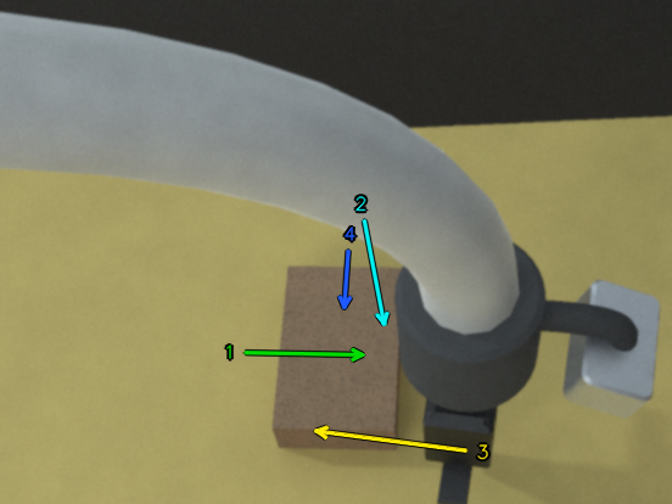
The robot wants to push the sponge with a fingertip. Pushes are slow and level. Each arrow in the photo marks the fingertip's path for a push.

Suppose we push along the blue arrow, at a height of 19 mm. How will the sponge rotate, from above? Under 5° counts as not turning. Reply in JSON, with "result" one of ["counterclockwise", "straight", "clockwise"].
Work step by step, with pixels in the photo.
The push goes from [348, 251] to [344, 307].
In the photo, it goes mostly down.
The center of mass is at [341, 356].
The push's line passes through the center of mass.
Pushing down, through the center of mass, slides it with almost no turn.
Answer: {"result": "straight"}
